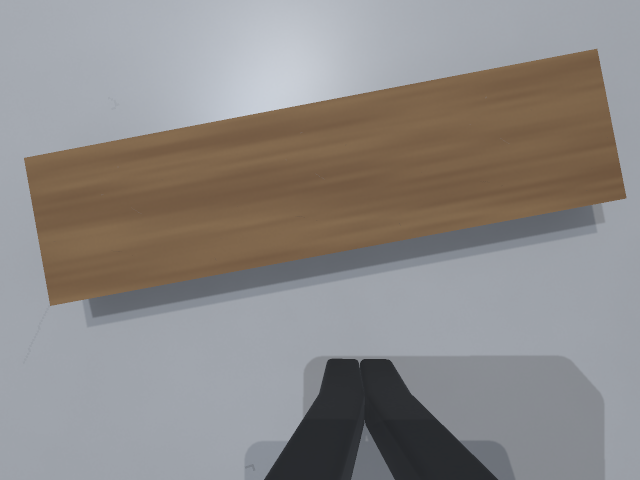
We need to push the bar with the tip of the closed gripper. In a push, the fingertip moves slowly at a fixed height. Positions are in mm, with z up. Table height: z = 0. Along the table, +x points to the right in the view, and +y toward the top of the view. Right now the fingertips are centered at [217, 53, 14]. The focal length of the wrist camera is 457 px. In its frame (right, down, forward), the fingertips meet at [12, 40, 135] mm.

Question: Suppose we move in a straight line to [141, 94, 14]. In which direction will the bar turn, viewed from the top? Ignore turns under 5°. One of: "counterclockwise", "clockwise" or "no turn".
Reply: clockwise

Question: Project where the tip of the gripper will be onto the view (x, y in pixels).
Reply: [106, 237]
